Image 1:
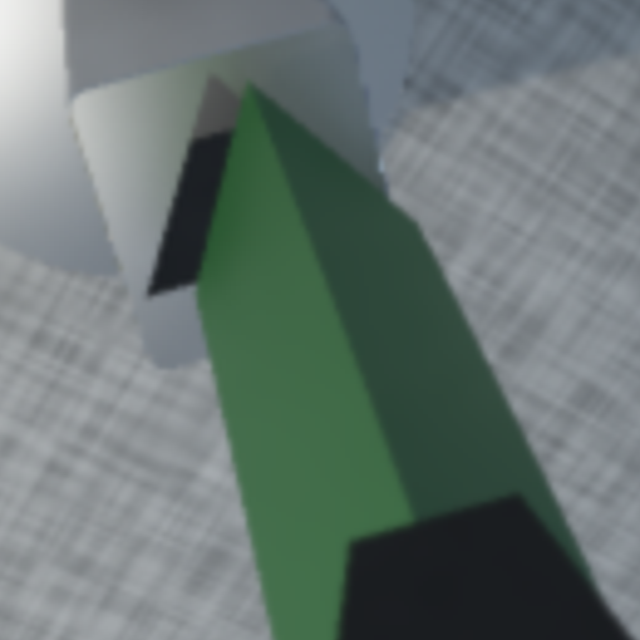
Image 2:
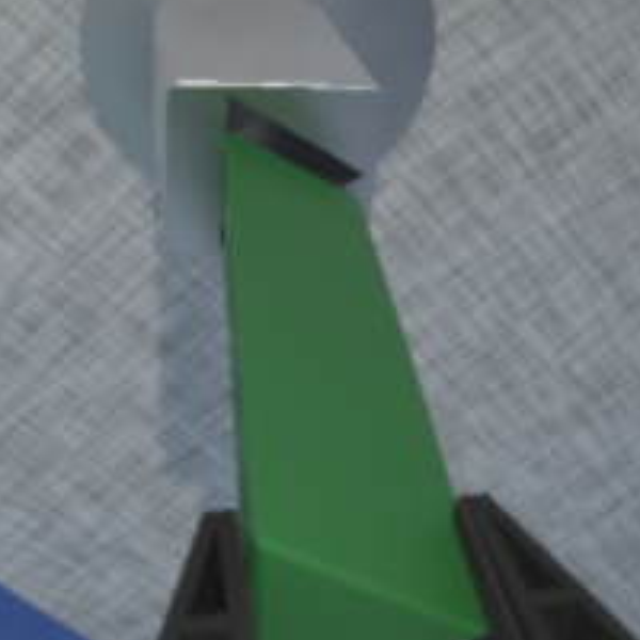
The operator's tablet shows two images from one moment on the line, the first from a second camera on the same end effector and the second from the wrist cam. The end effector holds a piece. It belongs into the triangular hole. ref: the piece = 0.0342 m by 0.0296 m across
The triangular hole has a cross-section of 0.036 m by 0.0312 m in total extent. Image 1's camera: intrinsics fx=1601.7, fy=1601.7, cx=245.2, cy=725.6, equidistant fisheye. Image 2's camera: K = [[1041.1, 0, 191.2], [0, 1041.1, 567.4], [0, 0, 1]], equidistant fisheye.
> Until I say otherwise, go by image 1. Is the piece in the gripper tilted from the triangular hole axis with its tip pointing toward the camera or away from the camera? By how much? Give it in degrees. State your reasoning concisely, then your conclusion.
If it were straight, the piece would be seen about 22° from end-on
It's seen about 26° from end-on
Its back end leans 26 - 22 = 4° away from the camera, so its tip points toward the camera
=> 4° toward
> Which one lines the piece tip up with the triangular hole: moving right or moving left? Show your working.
Tip at (286, 197), triangular hole at (246, 202)
Gap along the axis ≈ 0.7 mm
Pushed straight in, it lands at (285, 196)
Its miss has a component of 38.9 px right
Scale that way ≈ 6.99 px/mm
Offset = 38.9 / 6.99 = 5.6 mm
=> Left
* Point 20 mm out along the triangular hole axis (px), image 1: (264, 256)
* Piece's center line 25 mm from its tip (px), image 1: (315, 275)
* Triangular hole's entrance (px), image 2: (272, 172)
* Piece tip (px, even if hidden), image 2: (267, 197)
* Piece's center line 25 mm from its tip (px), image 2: (276, 247)
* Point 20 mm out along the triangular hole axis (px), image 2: (284, 209)
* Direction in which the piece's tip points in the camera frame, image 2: [0.00, -0.69, 0.72]
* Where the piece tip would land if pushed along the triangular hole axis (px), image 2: (267, 196)
